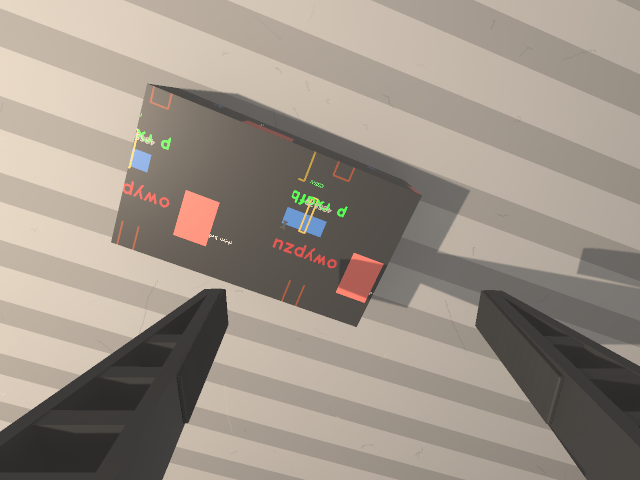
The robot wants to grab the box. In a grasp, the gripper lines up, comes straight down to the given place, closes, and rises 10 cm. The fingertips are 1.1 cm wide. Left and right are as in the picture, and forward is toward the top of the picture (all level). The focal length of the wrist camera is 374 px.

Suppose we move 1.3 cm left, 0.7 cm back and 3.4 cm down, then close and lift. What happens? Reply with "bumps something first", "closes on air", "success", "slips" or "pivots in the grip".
closes on air

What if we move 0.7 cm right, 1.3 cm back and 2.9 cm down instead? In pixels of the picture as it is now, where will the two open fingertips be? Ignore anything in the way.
(268, 298) and (457, 299)

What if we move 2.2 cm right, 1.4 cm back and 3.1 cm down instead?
(310, 297) and (497, 298)
